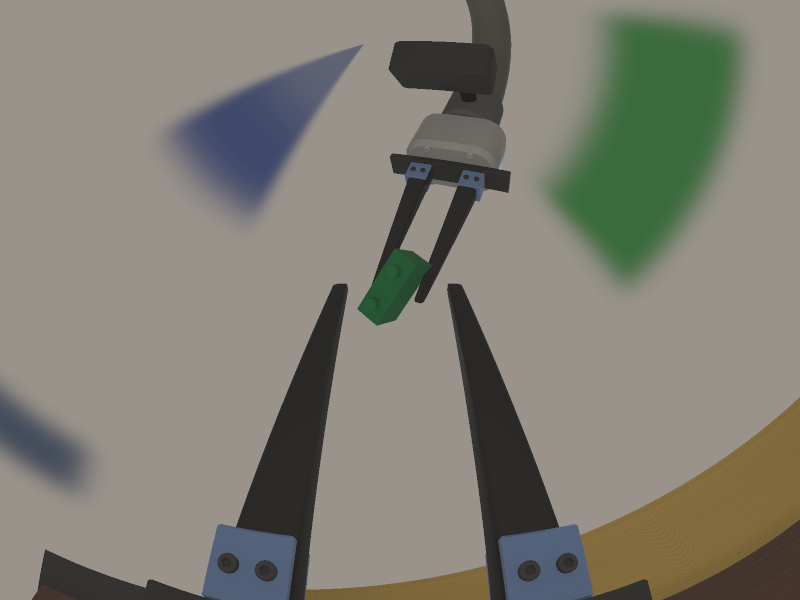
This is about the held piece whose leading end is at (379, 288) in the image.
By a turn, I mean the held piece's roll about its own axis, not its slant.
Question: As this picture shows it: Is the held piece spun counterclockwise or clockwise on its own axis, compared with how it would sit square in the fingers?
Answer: Clockwise
